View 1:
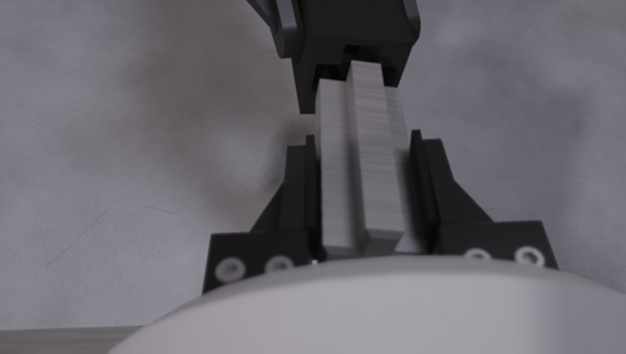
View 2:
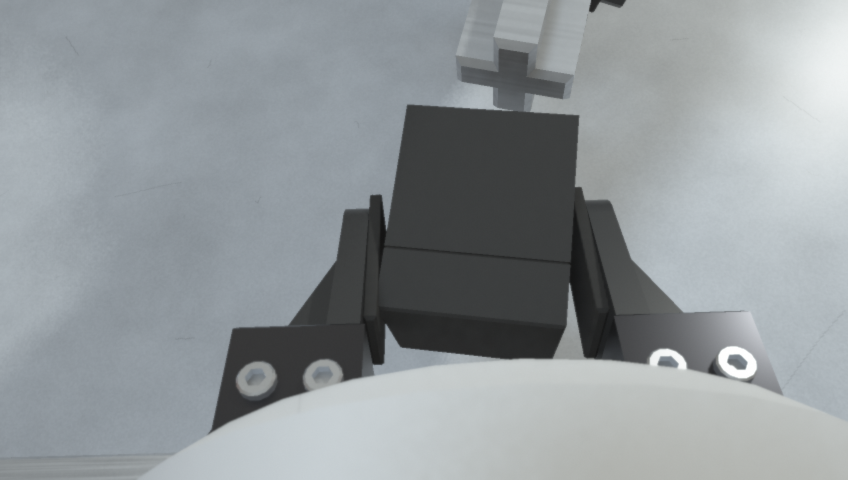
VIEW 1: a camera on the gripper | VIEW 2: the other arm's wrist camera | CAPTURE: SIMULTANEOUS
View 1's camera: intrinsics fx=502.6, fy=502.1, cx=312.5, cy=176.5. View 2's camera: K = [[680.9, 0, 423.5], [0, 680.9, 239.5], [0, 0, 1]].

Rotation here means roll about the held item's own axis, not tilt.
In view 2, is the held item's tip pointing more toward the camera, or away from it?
Toward
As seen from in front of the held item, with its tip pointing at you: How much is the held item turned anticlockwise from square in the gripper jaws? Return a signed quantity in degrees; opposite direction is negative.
13
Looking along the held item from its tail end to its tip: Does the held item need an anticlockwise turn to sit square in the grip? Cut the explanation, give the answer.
Yes
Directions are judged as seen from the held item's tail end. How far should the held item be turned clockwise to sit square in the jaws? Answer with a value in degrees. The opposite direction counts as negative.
-13
